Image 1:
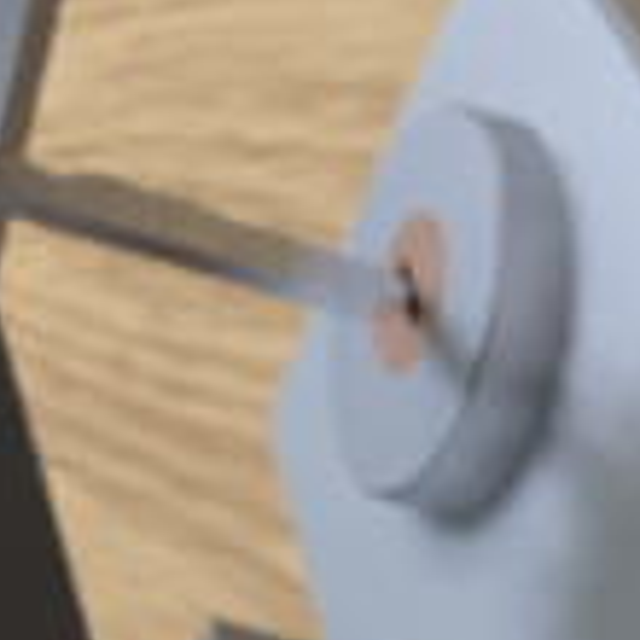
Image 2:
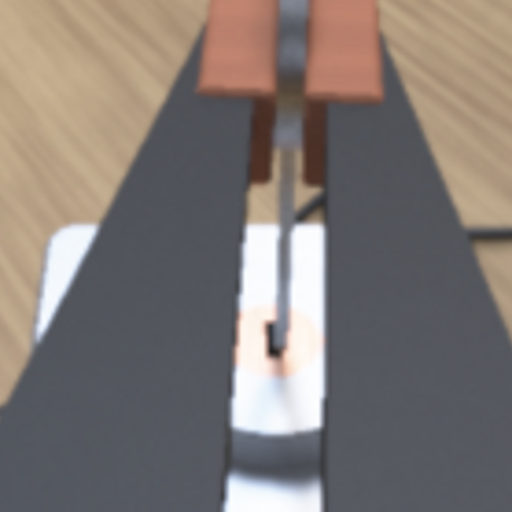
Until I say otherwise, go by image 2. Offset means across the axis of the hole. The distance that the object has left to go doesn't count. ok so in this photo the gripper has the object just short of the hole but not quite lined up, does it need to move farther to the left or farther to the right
farther to the left

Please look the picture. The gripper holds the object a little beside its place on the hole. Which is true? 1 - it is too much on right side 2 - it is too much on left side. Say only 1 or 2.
1

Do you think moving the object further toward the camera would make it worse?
Yes
